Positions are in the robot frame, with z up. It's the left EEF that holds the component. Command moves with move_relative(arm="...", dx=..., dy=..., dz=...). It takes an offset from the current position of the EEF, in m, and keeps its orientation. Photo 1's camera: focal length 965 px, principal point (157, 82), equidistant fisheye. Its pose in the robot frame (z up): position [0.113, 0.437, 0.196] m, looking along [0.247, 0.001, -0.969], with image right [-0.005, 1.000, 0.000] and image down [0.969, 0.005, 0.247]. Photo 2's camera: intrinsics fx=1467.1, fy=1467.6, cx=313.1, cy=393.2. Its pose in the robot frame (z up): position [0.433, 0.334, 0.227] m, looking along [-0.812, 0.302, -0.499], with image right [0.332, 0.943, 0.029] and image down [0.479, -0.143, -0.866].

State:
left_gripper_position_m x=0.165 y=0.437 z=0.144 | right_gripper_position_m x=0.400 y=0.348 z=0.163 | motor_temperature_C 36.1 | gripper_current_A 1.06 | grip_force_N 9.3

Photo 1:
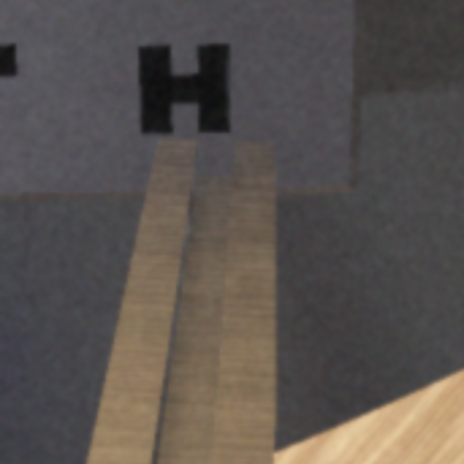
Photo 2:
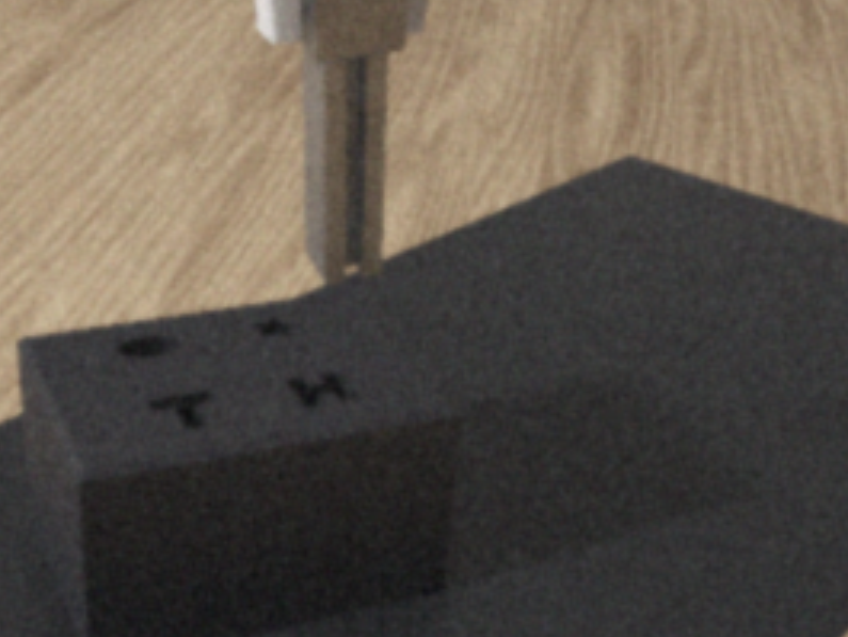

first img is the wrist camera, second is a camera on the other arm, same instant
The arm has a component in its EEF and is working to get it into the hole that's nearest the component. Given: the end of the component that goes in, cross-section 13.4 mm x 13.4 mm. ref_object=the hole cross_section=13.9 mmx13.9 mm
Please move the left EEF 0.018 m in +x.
move_relative(arm="left", dx=0.018, dy=0.000, dz=0.000)
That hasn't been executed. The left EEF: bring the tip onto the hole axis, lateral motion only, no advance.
move_relative(arm="left", dx=-0.003, dy=-0.003, dz=0.000)
